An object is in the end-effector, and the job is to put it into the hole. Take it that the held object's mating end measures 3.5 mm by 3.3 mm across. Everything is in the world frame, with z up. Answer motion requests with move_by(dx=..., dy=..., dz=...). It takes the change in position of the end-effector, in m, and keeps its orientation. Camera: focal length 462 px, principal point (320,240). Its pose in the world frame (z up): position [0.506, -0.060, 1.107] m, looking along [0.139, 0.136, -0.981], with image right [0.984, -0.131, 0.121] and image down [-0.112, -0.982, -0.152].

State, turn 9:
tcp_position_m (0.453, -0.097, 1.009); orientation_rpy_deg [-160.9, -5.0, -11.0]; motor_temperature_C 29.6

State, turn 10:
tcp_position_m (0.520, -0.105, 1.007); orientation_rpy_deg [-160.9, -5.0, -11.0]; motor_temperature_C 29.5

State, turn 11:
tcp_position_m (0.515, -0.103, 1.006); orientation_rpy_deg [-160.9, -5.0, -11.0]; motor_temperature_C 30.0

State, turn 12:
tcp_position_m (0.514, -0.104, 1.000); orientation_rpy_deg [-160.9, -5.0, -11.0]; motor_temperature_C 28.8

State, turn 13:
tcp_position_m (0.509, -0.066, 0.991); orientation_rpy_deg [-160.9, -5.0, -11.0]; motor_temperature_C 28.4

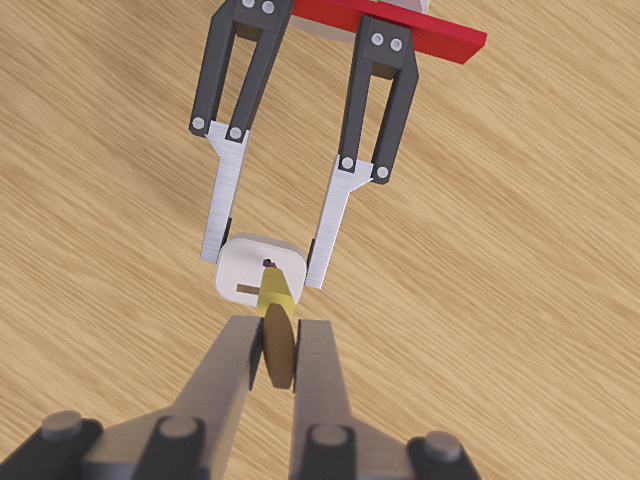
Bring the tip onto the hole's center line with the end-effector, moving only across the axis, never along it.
move_by(dx=-0.002, dy=0.001, dz=0.000)
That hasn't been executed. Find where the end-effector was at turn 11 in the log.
(0.515, -0.103, 1.006)
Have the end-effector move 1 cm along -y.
move_by(dx=0.000, dy=-0.010, dz=0.000)
